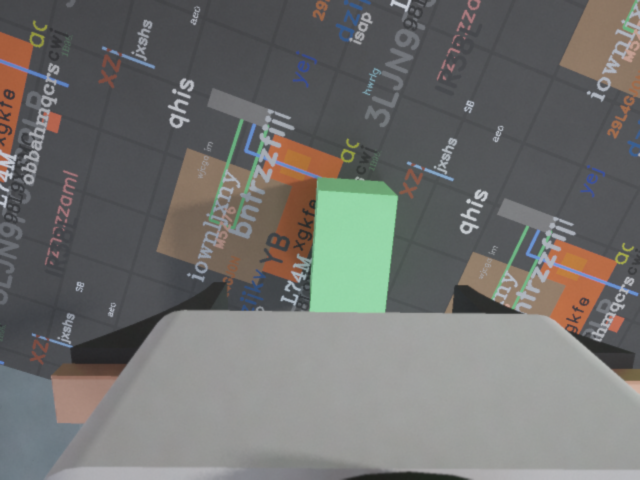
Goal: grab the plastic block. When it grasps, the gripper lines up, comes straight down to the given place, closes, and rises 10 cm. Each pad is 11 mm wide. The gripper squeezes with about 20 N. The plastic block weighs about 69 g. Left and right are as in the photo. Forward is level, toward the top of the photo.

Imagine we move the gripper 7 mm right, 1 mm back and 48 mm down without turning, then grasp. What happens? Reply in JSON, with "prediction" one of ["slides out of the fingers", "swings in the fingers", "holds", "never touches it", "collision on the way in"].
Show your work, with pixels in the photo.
Open fingertips: (262, 257) and (437, 259)
Their height above the table: 45 mm
Way in: clear.
Between the pads: nothing. They close 3 mm short of it.
Answer: {"prediction": "never touches it"}
